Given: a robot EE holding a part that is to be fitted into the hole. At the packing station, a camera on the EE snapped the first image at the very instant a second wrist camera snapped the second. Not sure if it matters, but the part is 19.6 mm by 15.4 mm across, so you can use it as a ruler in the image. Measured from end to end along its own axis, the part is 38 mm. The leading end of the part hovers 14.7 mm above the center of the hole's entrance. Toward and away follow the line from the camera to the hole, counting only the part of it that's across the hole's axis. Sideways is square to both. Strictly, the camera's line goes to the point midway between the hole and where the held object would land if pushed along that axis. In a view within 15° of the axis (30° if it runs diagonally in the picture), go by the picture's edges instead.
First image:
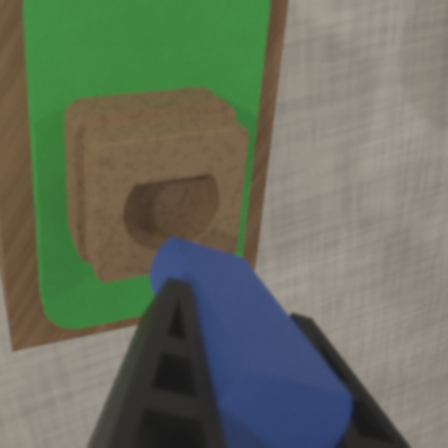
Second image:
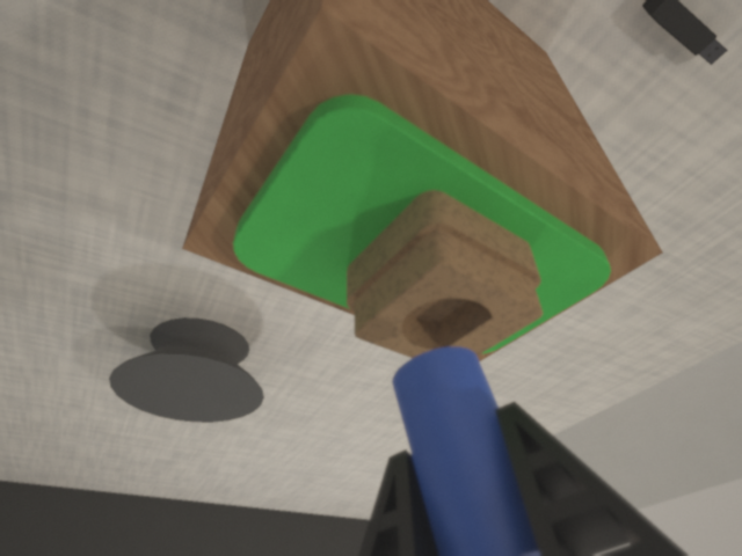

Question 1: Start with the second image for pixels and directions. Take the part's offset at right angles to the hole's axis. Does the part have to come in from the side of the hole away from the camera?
No
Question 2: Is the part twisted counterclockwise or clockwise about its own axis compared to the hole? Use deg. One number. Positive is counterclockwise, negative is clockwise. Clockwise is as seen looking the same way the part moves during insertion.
-23.5
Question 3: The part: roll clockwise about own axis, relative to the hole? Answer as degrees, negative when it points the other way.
23.5
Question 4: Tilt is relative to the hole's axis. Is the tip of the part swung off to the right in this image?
No.
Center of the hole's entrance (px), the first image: (172, 207)
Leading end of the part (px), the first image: (197, 271)
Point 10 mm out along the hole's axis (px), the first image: (190, 232)
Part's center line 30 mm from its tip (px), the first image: (258, 375)
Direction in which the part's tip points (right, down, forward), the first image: [-0.16, -0.25, 0.95]
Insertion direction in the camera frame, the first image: [-0.29, -0.37, 0.88]
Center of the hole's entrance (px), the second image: (446, 325)
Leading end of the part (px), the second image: (435, 372)
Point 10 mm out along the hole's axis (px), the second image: (452, 361)
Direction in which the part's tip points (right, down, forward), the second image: [-0.21, -0.73, 0.65]
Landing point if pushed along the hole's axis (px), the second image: (428, 317)
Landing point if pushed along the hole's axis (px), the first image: (170, 231)
